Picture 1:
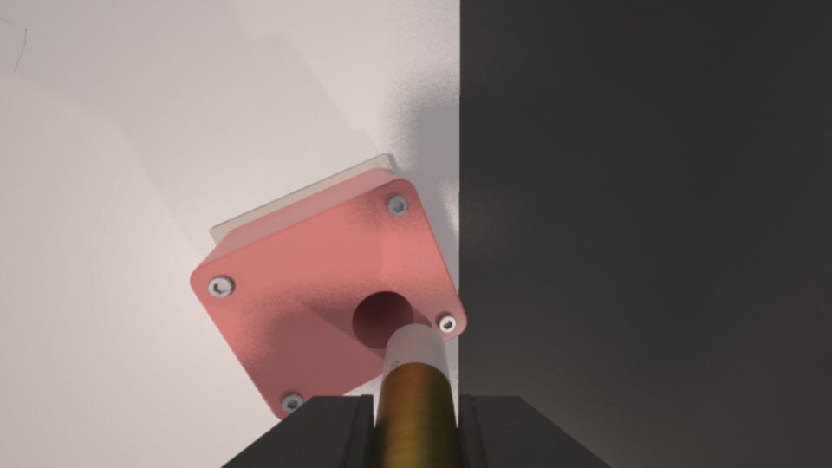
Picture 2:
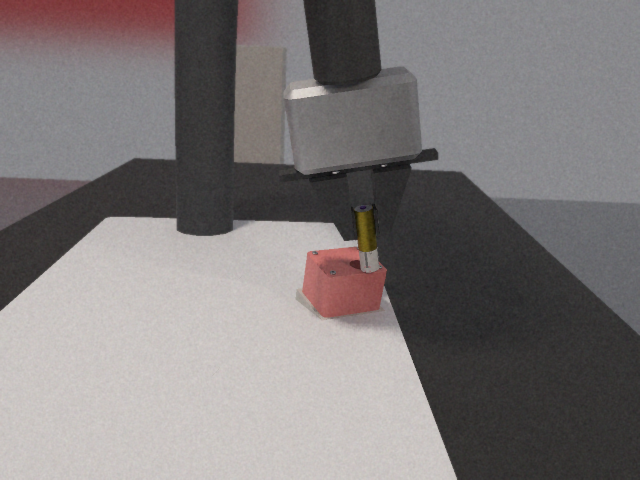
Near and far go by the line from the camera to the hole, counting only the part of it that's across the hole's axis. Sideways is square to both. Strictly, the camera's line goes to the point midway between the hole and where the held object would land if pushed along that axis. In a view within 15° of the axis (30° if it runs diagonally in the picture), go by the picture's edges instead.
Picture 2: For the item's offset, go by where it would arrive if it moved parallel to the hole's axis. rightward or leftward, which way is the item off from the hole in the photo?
rightward
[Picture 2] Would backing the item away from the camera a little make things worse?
No
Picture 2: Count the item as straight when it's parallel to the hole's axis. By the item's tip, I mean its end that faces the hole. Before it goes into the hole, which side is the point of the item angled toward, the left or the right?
It's angled toward the right.
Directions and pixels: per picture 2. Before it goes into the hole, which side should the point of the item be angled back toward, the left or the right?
It should be angled back toward the left.
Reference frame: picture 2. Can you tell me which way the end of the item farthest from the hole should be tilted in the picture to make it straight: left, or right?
Right
